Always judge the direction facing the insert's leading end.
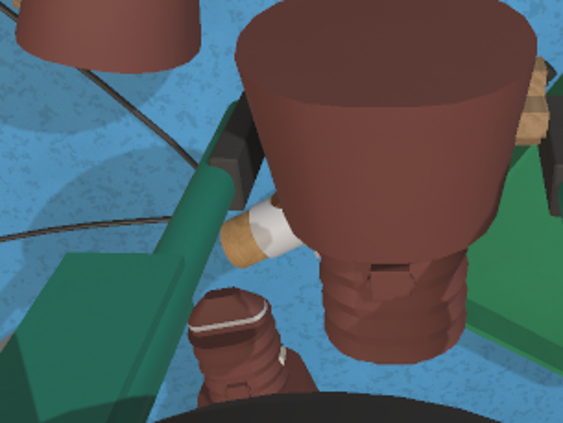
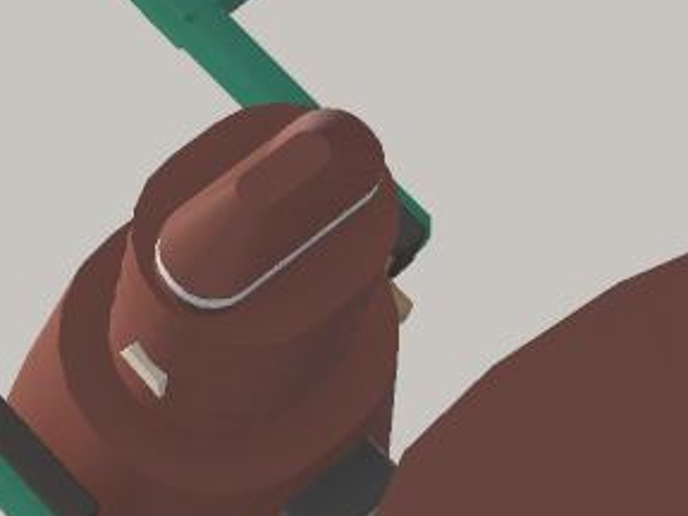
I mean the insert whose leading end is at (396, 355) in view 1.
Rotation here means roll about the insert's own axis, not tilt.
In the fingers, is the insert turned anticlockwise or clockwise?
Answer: clockwise
